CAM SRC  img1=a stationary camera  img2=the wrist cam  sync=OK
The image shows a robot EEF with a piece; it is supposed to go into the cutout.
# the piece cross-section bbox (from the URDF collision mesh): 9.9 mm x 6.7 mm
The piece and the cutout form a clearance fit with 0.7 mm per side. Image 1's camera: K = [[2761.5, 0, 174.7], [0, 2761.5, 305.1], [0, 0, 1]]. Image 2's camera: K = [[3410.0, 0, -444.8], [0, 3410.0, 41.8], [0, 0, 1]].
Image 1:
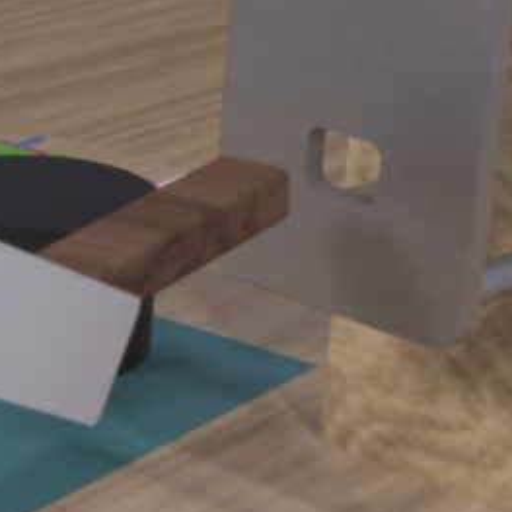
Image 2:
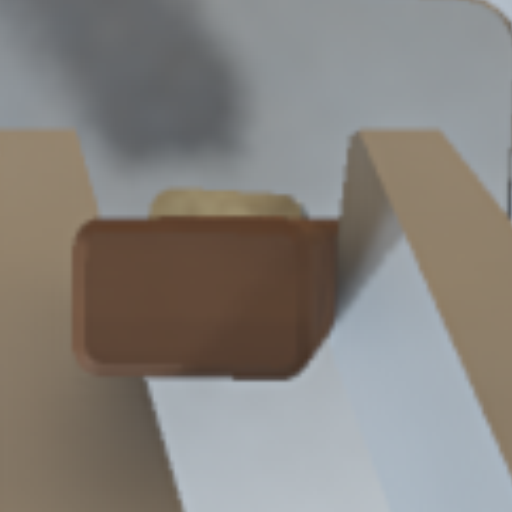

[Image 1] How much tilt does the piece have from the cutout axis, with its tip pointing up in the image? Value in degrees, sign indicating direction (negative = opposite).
7
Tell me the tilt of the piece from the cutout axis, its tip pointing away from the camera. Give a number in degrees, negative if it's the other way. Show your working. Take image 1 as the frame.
Tip at x=255, y=185
30 mm back along its center line: x=115, y=263
If it were straight, that would be at x=80, y=236
The difference has a component of 22.8 px closer to the camera
At about 6.41 px/mm, that's 22.8 / 6.41 = 3.6 mm
Its back end leans asin(3.6 / 30) = 7° that way, so its tip points farther from the camera
Answer: 7
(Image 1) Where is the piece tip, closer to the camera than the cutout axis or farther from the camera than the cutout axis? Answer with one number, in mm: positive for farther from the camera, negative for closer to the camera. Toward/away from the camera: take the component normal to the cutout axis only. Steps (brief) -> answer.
Tip at x=255, y=185, cutout at x=341, y=166
Gap along the axis ≈ 14.6 mm
Pushed straight in, it lands at x=331, y=163
Its miss has a component of 8.6 px farther from the camera
Scale that way ≈ 6.31 px/mm
Offset = 8.6 / 6.31 = 1.4 mm
Answer: 1.4
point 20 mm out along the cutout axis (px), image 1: x=235, y=198
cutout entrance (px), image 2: x=226, y=247
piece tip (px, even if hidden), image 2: x=274, y=266
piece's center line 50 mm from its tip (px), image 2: x=236, y=281
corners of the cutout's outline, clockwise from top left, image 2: x=150, y=186, x=310, y=195, x=303, y=308, x=144, y=298
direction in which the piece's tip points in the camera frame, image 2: [0.24, 0.05, 0.97]
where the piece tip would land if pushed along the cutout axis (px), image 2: x=248, y=249
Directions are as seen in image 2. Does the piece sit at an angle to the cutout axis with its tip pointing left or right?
right
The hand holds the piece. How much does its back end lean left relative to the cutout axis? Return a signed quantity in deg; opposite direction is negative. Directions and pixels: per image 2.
9
